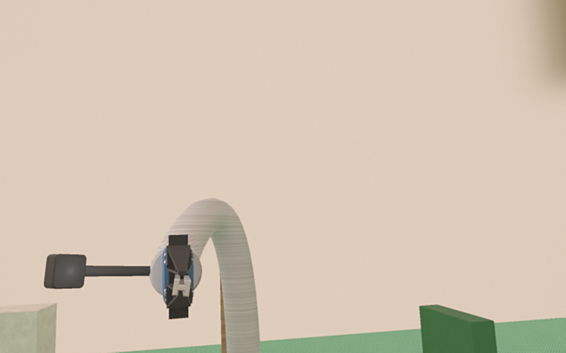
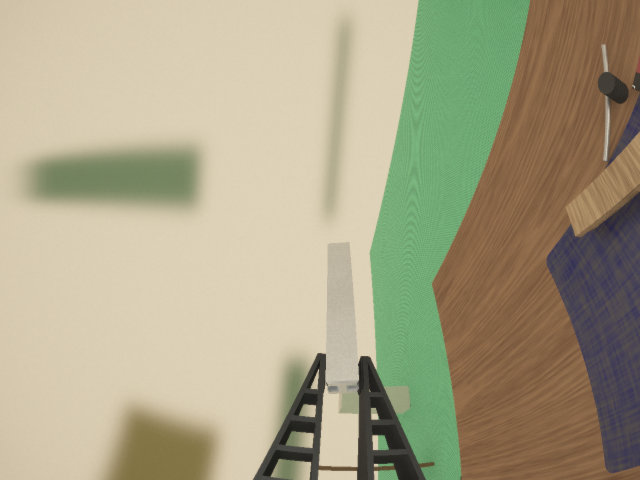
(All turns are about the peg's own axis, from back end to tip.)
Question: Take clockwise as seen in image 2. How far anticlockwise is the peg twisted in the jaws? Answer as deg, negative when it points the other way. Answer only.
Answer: 9
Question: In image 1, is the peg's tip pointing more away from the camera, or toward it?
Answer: Toward
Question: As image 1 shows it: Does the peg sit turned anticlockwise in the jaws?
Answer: No
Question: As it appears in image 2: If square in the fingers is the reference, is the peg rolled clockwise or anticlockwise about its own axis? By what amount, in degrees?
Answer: Anticlockwise, 9°
